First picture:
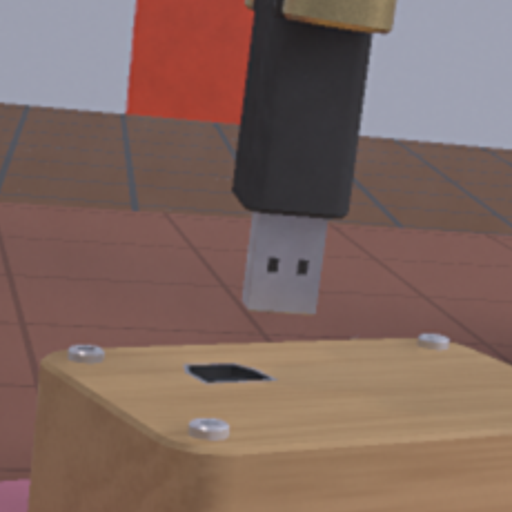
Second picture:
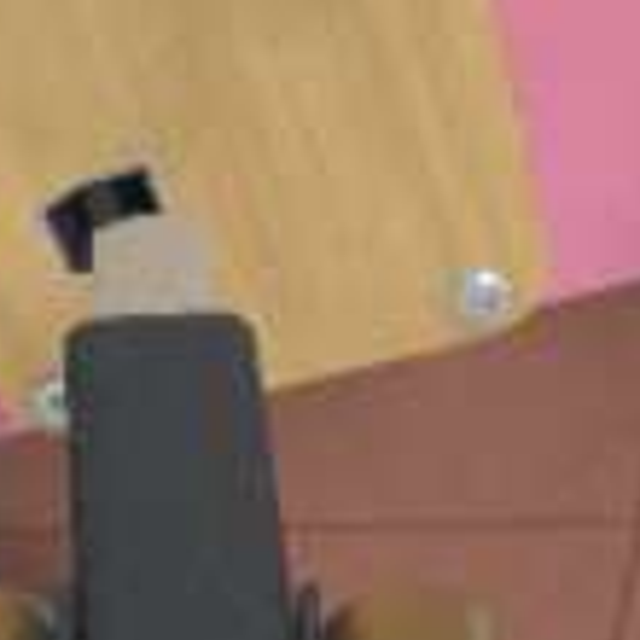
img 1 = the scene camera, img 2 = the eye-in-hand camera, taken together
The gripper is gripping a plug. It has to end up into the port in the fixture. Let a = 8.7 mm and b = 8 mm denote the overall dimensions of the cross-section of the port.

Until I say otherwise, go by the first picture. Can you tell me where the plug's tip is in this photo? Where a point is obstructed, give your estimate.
(276, 305)
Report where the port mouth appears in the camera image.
(225, 373)
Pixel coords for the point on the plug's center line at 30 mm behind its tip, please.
(308, 54)
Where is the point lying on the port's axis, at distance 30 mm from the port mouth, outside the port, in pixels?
(249, 124)
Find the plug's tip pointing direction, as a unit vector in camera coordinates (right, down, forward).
[-0.14, 0.98, 0.15]
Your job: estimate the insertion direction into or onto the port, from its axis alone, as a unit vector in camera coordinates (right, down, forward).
[-0.11, 0.99, 0.11]
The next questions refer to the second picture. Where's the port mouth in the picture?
(110, 228)
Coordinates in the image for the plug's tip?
(148, 261)
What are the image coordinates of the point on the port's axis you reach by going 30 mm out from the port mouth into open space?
(107, 545)
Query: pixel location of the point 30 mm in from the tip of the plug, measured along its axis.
(179, 602)
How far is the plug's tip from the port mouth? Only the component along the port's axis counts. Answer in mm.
9.1 mm
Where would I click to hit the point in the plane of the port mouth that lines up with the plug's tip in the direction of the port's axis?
(147, 175)
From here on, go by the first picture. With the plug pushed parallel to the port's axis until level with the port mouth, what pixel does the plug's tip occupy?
(268, 380)
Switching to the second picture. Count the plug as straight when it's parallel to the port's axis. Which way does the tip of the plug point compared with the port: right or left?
Left
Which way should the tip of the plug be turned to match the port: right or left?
Right
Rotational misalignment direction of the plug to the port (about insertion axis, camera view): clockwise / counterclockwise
clockwise
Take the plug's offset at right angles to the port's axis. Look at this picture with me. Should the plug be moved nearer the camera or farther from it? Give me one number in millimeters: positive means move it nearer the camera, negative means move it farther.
-4.8 mm
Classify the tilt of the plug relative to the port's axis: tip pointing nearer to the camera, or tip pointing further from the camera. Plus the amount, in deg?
further, 1 degree
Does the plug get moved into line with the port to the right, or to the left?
left
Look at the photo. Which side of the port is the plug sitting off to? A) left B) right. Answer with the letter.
B
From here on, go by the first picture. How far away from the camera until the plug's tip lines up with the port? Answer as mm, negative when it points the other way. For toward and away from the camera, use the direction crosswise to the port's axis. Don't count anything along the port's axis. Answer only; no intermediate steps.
1.7
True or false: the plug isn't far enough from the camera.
True
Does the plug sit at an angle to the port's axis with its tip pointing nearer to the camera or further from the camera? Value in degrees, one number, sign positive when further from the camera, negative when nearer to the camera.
3
